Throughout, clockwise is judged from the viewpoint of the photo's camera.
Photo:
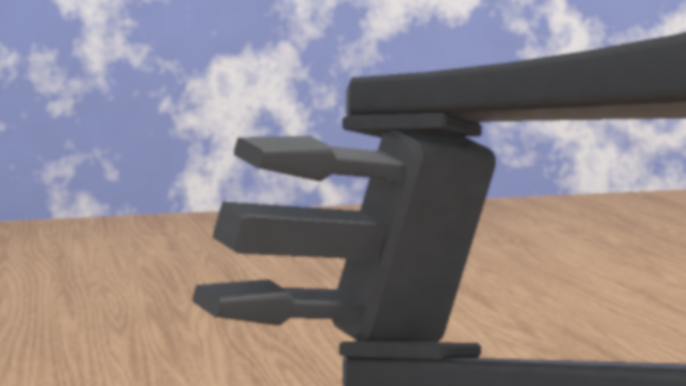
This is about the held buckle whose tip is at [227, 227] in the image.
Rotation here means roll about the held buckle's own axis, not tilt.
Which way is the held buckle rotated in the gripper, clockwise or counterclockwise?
Clockwise
